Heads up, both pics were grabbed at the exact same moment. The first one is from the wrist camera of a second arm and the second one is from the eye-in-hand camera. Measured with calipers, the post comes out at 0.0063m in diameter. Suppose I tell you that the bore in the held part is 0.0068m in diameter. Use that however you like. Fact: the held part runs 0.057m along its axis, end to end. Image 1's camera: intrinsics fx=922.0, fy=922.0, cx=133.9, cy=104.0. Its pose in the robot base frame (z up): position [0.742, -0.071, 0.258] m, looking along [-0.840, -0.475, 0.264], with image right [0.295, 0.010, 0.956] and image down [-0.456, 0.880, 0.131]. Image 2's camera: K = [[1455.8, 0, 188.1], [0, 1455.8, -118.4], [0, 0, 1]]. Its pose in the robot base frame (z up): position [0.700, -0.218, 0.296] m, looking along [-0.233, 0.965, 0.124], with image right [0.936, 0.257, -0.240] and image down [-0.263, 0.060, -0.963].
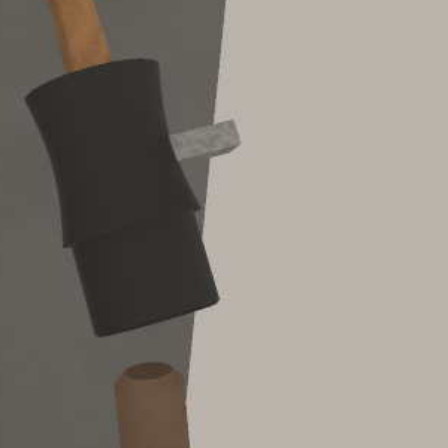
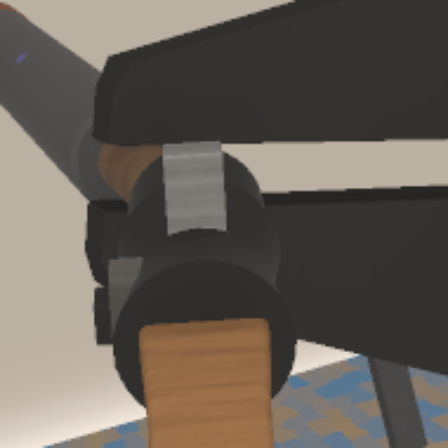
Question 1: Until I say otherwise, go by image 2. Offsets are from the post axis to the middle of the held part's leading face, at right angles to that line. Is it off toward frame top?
Yes

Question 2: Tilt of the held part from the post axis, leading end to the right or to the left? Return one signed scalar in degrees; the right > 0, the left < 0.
16

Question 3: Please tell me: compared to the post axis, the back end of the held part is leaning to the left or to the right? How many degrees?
Left, 16°

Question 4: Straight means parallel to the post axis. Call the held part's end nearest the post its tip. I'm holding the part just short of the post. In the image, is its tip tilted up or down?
Up

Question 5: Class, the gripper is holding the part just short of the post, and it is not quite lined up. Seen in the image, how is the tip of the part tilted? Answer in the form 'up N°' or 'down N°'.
up 9°

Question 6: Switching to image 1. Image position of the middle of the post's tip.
(148, 370)

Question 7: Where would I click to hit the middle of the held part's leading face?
(158, 320)

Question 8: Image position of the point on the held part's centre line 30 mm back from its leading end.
(72, 13)

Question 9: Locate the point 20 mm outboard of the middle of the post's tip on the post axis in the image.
(128, 151)

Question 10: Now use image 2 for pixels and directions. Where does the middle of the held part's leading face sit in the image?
(195, 208)

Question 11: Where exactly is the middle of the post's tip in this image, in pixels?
(183, 209)

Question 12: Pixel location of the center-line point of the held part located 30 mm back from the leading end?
(208, 401)

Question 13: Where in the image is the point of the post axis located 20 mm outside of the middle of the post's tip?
(260, 277)

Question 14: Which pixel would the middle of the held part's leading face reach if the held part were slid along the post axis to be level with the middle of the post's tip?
(180, 195)

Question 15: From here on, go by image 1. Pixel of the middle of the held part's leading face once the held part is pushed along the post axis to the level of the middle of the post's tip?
(162, 367)

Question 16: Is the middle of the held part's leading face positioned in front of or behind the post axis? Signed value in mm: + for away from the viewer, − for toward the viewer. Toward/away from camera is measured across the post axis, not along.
0
